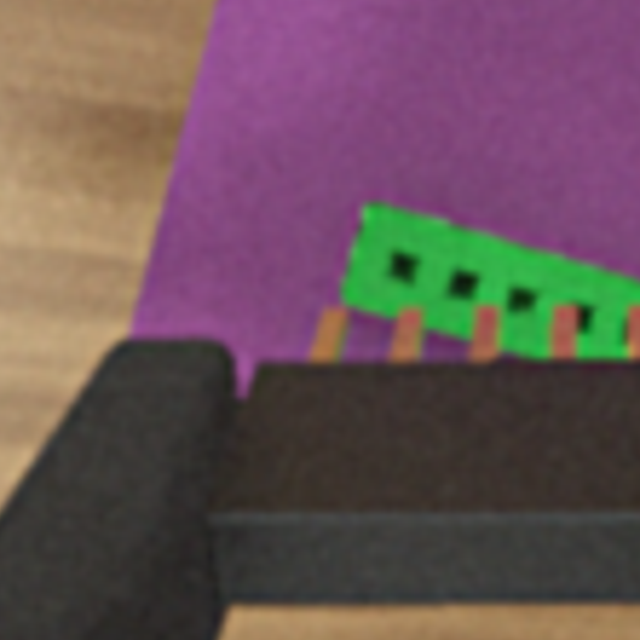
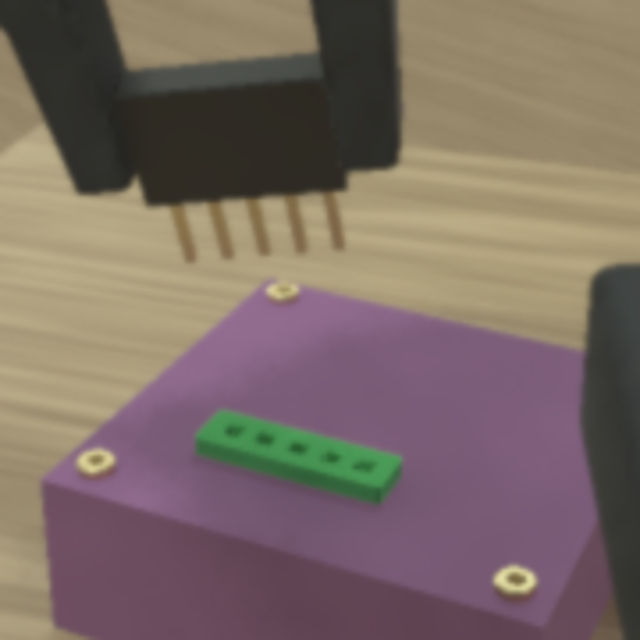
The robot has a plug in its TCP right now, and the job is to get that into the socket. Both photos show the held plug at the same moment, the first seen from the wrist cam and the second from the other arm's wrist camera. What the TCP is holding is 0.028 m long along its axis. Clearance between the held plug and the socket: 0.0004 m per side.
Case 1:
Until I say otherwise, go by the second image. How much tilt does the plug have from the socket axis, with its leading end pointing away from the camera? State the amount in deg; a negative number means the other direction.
13
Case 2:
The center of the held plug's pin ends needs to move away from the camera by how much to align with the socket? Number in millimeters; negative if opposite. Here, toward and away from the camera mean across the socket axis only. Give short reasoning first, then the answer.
The second image: leading end at (265, 253), socket at (298, 447)
The first image: leading end at (488, 317), socket at (522, 302)
Let g be the gap along the axis, d the offset away from the second image's camera, and s the offset to the right in the second image
s ≈ -4.7 mm
In the second image it looks 26.1 mm out along the axis: 0.84 g + 0.55 d + 0.01 s = 26.1
In the first image it looks -0.2 mm out along the axis: 0.25 g - 0.91 d + 0.32 s = -0.2
Solving: g = 27.2 mm, d = 6.0 mm
Answer: -6.0
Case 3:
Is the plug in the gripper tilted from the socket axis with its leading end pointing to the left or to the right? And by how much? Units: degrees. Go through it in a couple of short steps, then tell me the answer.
Leading end at (265, 253)
20 mm back along its center line: (235, 130)
If it were straight, that would be at (265, 112)
The difference has a component of 29.7 px to the left
At about 7.92 px/mm, that's 29.7 / 7.92 = 3.8 mm
Its tail end leans asin(3.8 / 20) = 11° that way, so its leading end points to the right
Answer: right, 11°
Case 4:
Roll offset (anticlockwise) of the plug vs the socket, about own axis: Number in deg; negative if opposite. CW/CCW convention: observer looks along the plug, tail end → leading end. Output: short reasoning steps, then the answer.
Across its leading end, its midline runs from (186, 259) to (345, 246)
Matched to the socket, that would run from (194, 241) to (339, 264)
So it's rolled about 20° anticlockwise
Answer: 20
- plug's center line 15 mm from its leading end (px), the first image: (474, 432)
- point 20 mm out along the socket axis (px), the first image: (554, 363)
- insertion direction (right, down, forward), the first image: [-0.17, -0.29, 0.94]
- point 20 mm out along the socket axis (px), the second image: (299, 321)
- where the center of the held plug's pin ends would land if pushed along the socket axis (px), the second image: (265, 424)
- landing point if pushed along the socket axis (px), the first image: (455, 241)
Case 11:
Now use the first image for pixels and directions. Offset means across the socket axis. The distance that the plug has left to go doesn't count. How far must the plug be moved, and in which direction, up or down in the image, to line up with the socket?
5.3 mm down
